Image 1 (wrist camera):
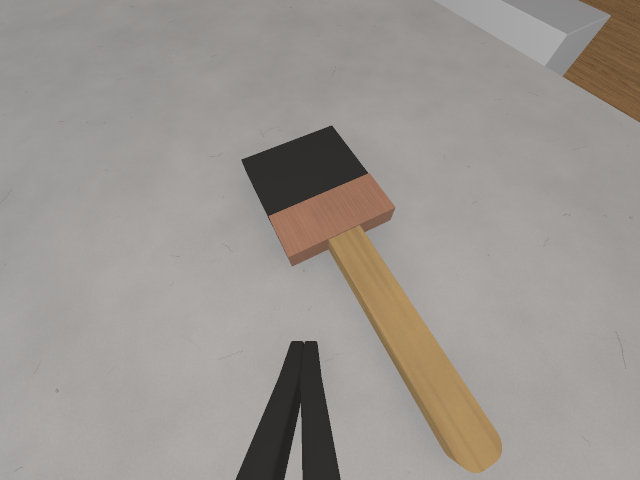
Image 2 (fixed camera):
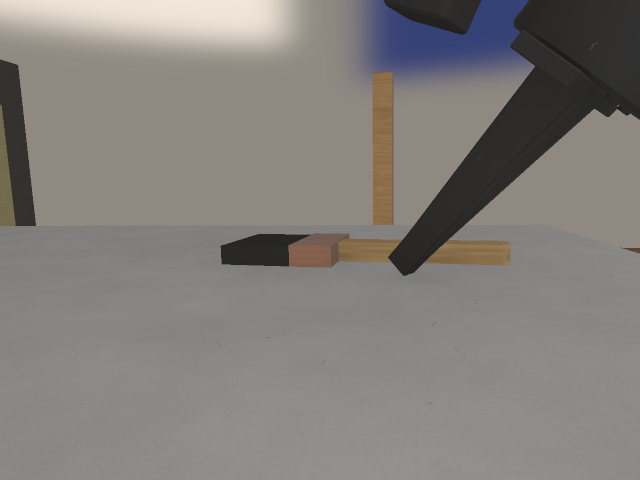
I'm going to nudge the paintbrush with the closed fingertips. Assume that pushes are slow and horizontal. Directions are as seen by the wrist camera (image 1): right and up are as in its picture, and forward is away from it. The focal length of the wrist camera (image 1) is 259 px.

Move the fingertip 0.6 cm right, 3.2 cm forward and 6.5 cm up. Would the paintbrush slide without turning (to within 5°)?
No.
